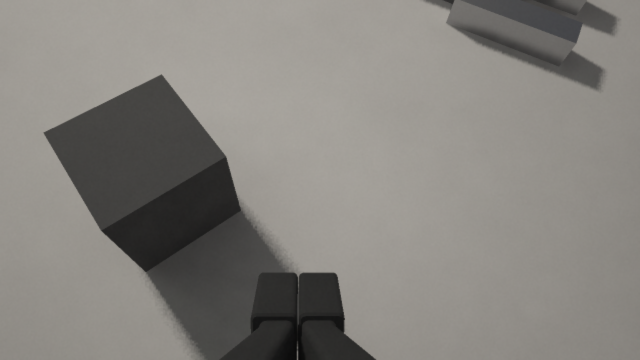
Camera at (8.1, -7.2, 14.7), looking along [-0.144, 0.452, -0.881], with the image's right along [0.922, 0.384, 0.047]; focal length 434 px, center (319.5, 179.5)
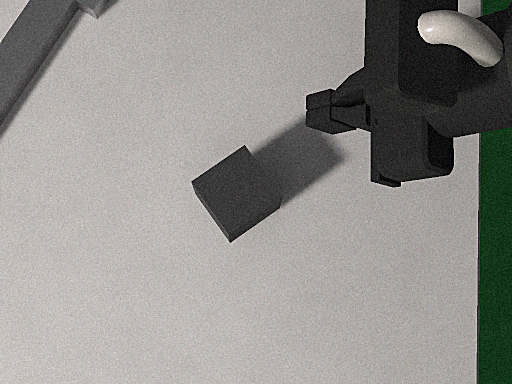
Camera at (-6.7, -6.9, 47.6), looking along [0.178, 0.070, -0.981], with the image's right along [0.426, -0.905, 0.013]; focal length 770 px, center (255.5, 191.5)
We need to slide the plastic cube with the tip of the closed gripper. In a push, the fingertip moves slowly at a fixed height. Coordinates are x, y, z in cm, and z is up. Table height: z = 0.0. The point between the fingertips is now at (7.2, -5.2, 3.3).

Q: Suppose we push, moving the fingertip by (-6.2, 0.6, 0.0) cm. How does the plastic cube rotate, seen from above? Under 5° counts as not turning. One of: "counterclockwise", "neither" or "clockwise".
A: clockwise
